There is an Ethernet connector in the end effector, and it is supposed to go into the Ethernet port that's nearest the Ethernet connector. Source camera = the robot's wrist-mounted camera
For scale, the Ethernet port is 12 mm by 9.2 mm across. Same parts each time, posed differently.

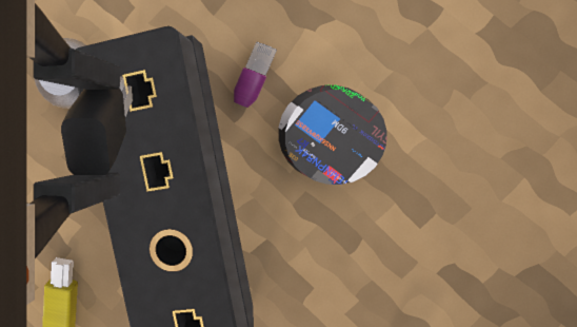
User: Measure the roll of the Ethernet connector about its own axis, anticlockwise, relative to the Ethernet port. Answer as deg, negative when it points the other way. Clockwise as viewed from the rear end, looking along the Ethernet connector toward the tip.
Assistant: -12.4
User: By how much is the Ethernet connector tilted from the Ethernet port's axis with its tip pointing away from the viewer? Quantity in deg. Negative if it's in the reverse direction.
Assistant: +3.5
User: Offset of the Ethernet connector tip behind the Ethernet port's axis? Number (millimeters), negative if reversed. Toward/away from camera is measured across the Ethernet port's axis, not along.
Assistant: +2.6
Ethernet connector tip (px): (115, 93)
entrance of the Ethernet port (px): (137, 90)
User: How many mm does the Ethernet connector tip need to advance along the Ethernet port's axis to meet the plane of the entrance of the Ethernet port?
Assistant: Can't tell exactly when looking along the axis: probably 14 to 30 mm. A look from the side would settle it.

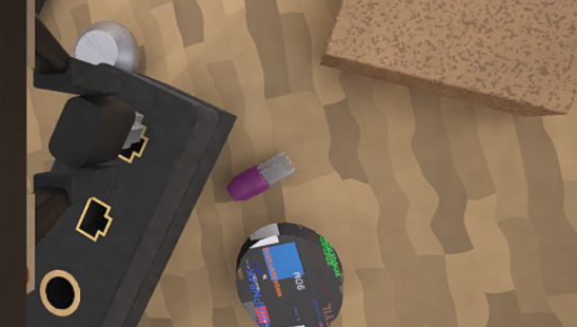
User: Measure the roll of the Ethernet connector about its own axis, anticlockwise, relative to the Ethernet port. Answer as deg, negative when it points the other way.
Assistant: -1.6
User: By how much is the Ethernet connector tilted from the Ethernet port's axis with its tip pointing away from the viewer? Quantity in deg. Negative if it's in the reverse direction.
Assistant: +1.4
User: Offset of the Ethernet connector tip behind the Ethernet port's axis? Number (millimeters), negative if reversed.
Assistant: -2.3
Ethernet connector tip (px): (128, 127)
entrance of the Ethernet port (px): (128, 139)
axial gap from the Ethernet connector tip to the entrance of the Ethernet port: 5.0 mm

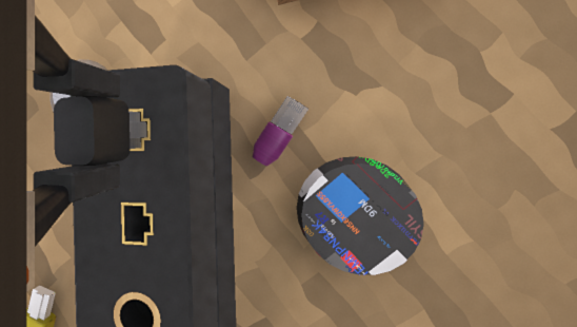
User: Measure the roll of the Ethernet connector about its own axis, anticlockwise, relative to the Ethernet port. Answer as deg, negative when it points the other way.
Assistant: 0.0
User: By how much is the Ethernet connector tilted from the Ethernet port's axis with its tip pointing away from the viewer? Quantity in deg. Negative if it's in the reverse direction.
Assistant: -0.3
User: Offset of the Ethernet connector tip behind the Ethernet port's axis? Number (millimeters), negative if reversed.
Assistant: -0.1
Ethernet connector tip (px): (131, 130)
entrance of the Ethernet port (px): (131, 130)
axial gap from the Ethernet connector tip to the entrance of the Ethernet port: 0.2 mm

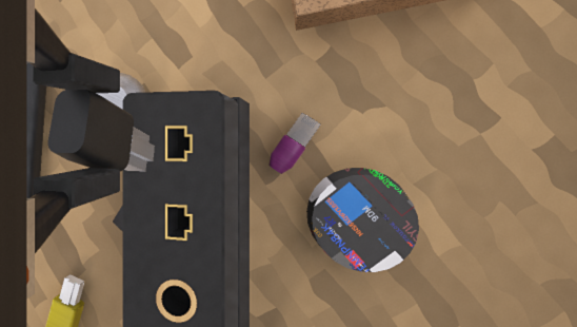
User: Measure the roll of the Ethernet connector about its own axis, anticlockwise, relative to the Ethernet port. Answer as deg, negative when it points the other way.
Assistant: 0.0
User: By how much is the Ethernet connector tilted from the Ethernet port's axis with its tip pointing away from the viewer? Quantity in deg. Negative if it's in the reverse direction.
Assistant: -6.1
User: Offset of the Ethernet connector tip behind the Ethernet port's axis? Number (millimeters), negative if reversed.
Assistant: +4.3
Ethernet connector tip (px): (139, 153)
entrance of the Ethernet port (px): (176, 143)
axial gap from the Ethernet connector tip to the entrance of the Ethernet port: 30.0 mm

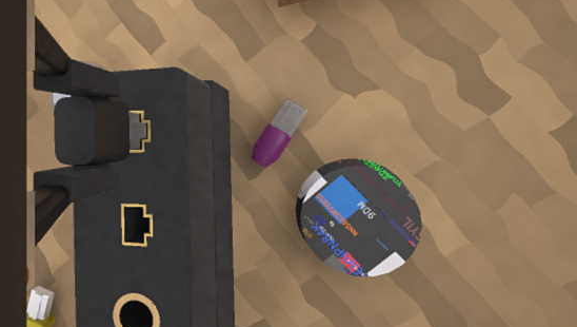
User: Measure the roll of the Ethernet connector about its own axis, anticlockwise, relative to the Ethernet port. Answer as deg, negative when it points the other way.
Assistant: 0.0
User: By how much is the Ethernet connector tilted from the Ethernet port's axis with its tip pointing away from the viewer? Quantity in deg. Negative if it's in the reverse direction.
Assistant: 0.0
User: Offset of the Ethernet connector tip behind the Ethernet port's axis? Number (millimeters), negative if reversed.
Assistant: 0.0
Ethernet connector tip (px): (130, 131)
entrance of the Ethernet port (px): (131, 131)
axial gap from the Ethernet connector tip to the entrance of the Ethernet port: 0.8 mm

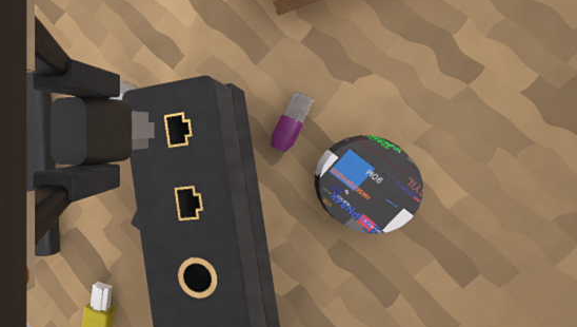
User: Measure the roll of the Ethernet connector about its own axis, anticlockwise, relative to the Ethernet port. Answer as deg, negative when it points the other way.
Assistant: -8.5
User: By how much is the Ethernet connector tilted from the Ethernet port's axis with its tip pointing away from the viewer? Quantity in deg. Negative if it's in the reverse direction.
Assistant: -6.2
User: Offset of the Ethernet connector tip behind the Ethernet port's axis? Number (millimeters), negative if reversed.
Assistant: +0.1
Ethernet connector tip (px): (139, 130)
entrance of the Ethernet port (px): (176, 130)
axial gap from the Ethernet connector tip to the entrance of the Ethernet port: 40.0 mm

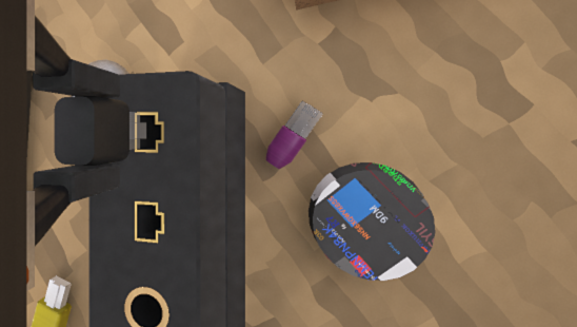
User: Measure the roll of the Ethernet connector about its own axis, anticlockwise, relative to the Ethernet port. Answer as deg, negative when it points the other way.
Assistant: 0.0
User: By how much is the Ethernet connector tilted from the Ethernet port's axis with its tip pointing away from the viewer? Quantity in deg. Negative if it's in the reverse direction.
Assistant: +2.9
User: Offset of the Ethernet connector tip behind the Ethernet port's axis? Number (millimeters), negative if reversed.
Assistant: +2.4
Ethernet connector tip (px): (130, 130)
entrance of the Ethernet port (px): (146, 132)
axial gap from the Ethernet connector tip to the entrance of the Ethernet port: 7.3 mm

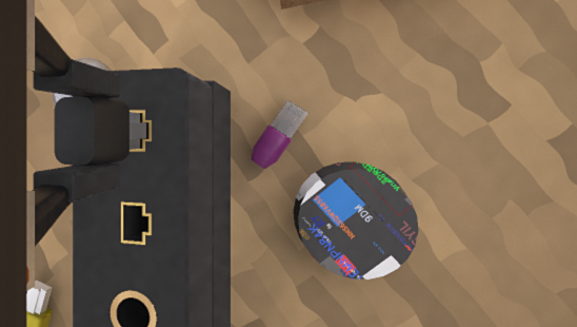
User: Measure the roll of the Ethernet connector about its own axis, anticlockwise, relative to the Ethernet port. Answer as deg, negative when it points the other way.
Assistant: 0.0
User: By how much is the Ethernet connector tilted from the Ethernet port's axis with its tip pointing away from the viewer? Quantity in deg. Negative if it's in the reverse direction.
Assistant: 0.0
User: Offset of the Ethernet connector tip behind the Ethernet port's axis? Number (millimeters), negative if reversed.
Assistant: 0.0
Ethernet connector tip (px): (130, 130)
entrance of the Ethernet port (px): (132, 130)
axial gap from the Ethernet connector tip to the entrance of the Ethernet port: 1.9 mm
